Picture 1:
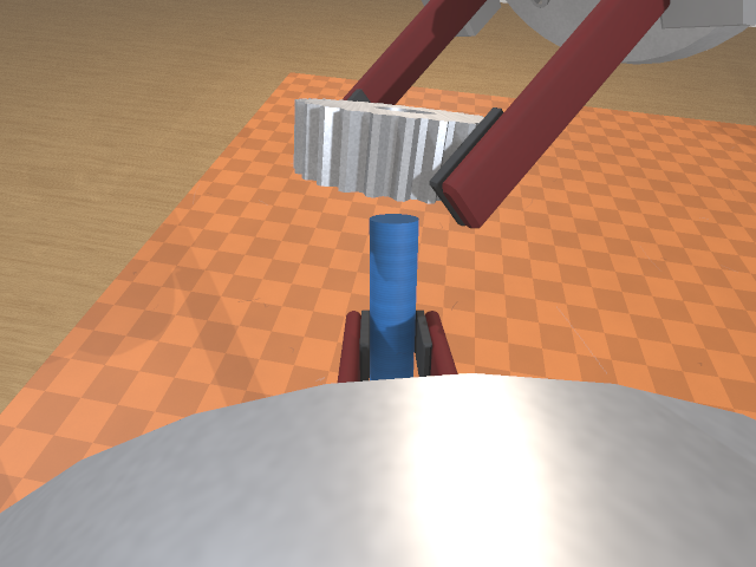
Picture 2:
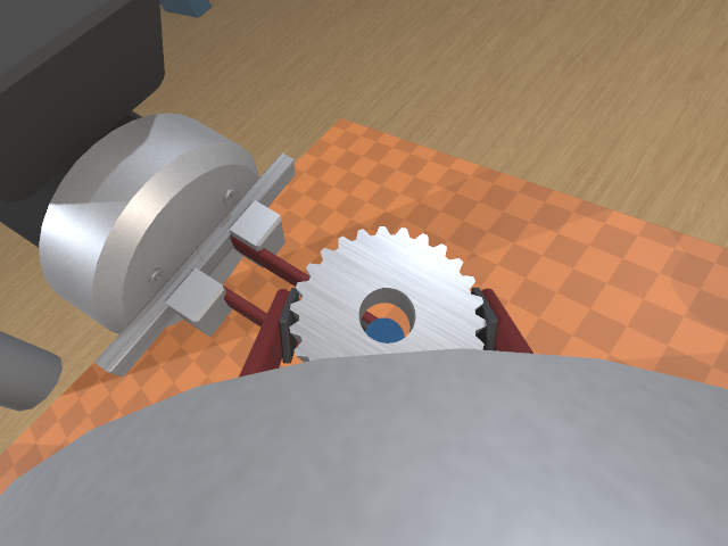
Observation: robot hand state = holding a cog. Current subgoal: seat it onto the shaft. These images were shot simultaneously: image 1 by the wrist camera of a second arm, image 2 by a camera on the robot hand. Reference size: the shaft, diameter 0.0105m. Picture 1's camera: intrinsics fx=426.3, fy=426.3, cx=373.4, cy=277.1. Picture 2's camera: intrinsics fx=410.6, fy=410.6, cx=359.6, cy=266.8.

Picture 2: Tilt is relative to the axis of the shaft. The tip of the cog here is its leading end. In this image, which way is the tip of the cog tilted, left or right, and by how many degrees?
Right, 7 degrees

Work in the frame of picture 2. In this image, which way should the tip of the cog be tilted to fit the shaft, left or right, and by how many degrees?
Left, 7 degrees

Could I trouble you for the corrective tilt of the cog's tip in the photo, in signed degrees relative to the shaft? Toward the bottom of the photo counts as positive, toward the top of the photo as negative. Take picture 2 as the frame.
+2°

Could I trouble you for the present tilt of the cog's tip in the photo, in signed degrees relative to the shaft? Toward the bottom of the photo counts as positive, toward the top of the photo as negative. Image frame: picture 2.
-2°

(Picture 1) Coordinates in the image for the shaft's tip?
(394, 218)

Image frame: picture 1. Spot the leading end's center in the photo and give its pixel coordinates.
(397, 176)

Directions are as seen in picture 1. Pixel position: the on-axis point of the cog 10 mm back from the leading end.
(403, 123)

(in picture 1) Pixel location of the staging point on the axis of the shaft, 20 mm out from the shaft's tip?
(395, 117)

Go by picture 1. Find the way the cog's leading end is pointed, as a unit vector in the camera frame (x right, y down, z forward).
[-0.10, 0.91, 0.41]

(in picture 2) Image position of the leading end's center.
(384, 327)

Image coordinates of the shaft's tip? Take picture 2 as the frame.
(384, 337)

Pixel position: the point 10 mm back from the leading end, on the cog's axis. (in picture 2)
(386, 317)

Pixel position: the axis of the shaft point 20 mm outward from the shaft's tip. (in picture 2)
(400, 317)

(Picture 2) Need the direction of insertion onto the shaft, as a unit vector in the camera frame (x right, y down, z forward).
[-0.11, 0.38, 0.92]

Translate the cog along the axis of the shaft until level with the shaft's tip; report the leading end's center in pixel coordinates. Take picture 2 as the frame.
(379, 335)

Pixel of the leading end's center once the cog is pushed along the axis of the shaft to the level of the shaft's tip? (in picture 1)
(396, 219)
